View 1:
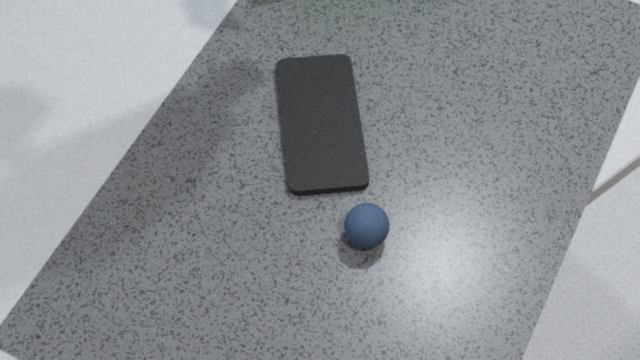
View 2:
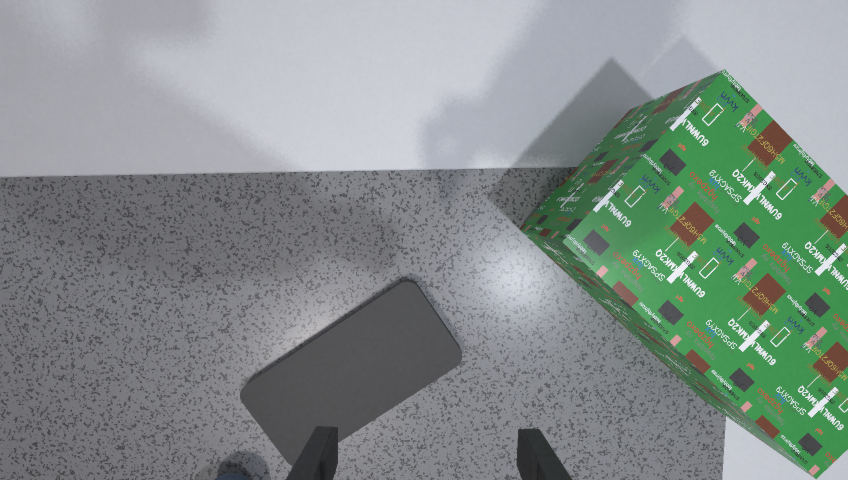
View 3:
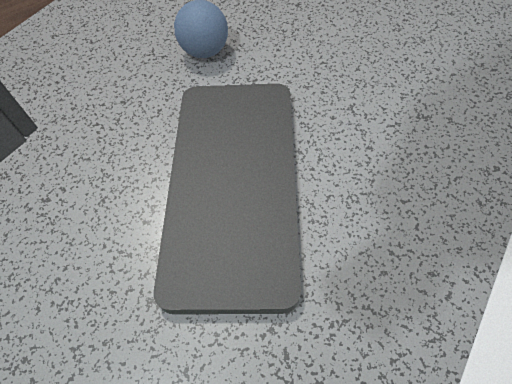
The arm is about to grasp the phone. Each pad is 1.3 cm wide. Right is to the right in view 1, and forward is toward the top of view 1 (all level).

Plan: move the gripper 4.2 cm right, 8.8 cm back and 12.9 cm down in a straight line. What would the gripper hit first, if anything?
Nothing
